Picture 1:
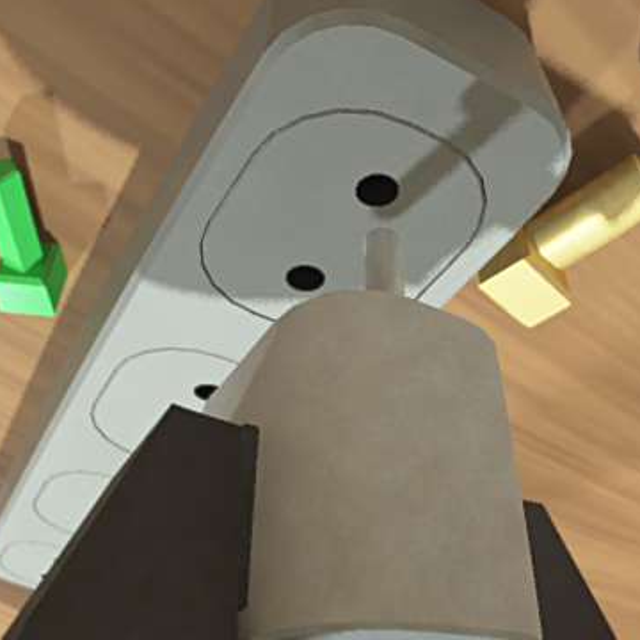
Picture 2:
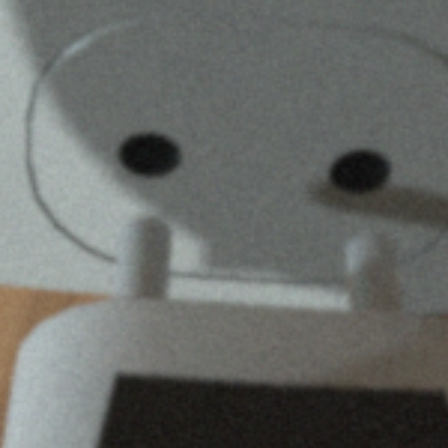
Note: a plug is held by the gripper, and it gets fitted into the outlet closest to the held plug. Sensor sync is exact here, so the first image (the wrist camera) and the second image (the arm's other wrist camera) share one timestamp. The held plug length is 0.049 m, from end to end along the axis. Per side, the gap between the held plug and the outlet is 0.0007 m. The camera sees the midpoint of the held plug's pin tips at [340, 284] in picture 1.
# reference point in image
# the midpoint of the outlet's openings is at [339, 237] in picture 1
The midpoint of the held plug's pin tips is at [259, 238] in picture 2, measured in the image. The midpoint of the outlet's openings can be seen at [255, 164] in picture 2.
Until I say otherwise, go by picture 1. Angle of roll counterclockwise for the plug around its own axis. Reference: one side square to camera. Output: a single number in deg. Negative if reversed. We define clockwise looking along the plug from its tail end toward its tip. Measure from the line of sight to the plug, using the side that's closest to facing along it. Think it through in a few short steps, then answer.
Across its tip, its midline runs from [326, 279] to [354, 290]
Square to the camera, that would run from [324, 284] to [357, 284]
So it's rolled about 31° clockwise
=> -31
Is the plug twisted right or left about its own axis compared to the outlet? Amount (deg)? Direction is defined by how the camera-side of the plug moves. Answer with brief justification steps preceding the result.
Across its tip, its midline runs from [326, 279] to [354, 290]
Matched to the outlet, that would run from [326, 279] to [354, 290]
So it's rolled about 0°
=> 0°
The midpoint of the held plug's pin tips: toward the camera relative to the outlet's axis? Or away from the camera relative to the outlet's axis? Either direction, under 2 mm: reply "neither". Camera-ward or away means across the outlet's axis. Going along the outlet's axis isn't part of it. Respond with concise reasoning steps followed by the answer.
Picture 1: tip at [340, 284], outlet at [339, 237]
Picture 2: tip at [259, 238], outlet at [255, 164]
Let g be the gap along the axis, d the offset away from picture 1's camera, and s the offset to the right in picture 1
s ≈ 0.1 mm
In picture 1 it looks 6.0 mm out along the axis: 0.69 g + 0.72 d = 6.0
In picture 2 it looks 0.2 mm across the axis (right is positive): -0.92 d + 0.4 s = 0.2
Solving: g = 8.9 mm, d = -0.2 mm
=> neither
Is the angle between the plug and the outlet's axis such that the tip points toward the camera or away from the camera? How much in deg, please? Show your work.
Tip at [340, 284]
30 mm back along its center line: [342, 500]
If it were straight, that would be at [342, 500]
The difference has a component of 0.0 px away from the camera
At about 4.23 px/mm, that's 0.0 / 4.23 = 0.0 mm
Its tail end leans asin(0.0 / 30) = 0° that way
=> 0°
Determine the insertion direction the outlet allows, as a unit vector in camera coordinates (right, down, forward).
[0.00, -0.59, 0.81]
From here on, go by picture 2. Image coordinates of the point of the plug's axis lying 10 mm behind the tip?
[260, 333]
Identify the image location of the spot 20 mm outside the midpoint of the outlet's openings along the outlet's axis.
[258, 344]
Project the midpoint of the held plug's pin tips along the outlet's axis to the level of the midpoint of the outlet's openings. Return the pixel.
[258, 164]
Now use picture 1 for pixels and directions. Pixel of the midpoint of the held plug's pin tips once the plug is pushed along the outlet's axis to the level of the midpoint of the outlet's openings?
[340, 236]
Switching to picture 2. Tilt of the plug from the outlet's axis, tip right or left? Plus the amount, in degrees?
0°
